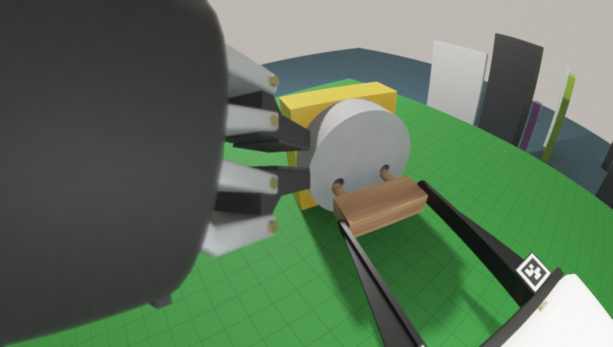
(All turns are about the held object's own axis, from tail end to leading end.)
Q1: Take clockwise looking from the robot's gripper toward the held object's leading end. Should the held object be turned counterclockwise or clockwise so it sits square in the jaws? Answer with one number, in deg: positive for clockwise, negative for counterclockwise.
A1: -8
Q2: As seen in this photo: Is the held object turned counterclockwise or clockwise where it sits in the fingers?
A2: clockwise
